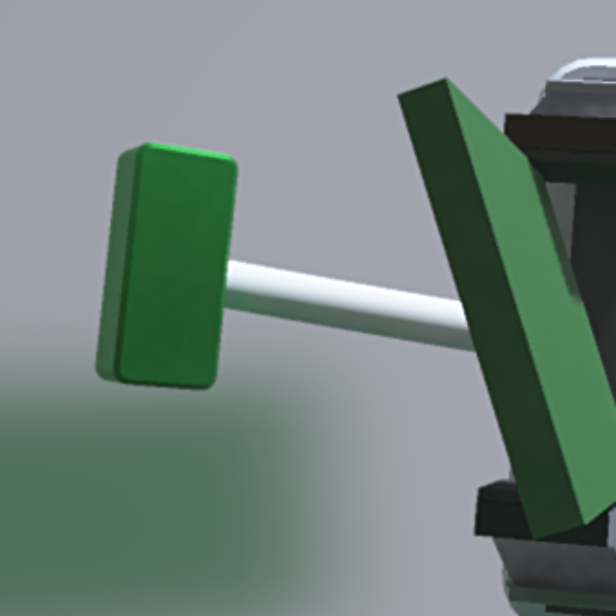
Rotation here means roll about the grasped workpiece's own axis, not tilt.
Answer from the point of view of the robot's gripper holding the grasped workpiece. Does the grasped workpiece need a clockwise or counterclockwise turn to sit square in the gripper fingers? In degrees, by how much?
Counterclockwise, 21.6°
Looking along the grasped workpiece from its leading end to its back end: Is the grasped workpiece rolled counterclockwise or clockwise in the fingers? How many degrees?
Counterclockwise, 21.6°
